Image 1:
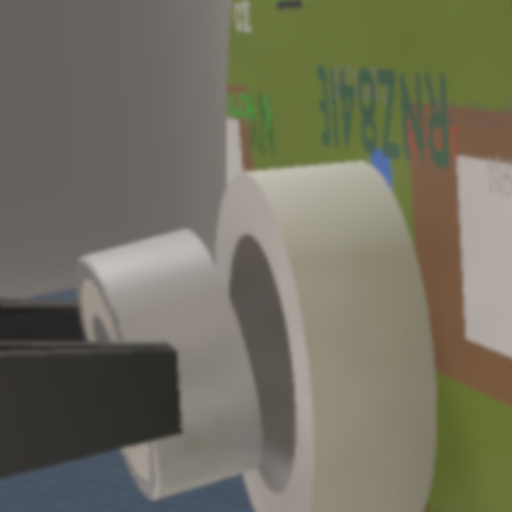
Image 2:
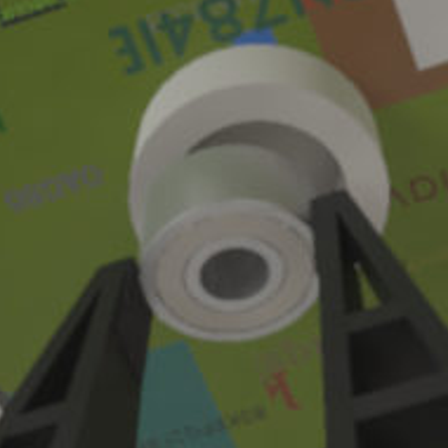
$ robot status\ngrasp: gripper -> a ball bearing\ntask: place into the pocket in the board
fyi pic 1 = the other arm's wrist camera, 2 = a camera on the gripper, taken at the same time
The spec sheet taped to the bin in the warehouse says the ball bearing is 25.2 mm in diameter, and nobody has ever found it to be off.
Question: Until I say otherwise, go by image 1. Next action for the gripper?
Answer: Swing the ball bearing's rear end 8.9° toward the top of the picture, pivoting on its leading end. Shift the ball bearing 2 mm toward the bottom of the picture and 4 mm toward the viewer. Then guide it straight in.
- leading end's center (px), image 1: (218, 351)
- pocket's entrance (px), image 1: (260, 365)
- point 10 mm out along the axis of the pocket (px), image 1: (163, 377)
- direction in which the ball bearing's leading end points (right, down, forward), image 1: [0.92, -0.31, 0.23]
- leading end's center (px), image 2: (229, 215)
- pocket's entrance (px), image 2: (259, 199)
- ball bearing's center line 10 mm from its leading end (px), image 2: (234, 268)
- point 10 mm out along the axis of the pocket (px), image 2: (260, 243)
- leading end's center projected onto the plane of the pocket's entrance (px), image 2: (229, 201)
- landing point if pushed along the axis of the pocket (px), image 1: (249, 347)
